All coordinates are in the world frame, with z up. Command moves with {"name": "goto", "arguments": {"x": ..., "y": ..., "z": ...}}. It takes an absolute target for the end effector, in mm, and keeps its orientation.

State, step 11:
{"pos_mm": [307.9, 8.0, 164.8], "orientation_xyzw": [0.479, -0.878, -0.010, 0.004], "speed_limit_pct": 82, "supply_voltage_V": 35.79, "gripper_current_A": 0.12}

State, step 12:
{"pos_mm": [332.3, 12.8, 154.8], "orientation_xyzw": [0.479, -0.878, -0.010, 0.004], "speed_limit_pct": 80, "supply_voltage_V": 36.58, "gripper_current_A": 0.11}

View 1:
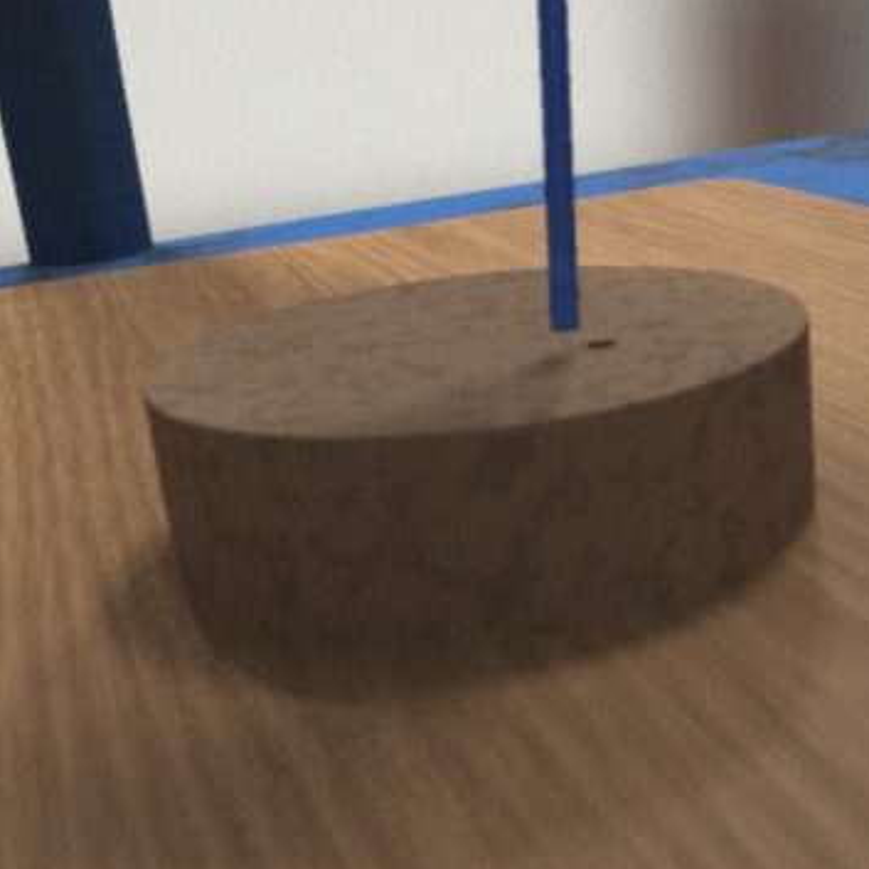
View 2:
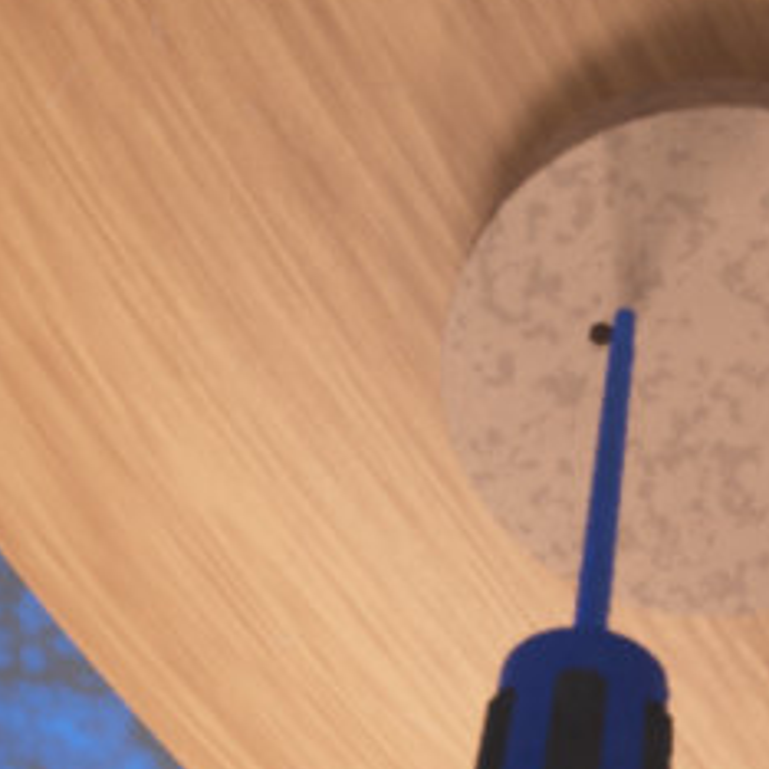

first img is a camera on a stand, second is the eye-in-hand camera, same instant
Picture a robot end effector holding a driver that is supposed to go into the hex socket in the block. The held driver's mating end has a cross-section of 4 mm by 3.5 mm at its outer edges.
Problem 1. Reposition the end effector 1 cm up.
{"name": "goto", "arguments": {"x": 332.3, "y": 12.8, "z": 164.8}}

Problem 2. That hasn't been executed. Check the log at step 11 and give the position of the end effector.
[307.9, 8.0, 164.8]

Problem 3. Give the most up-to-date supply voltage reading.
36.58 V
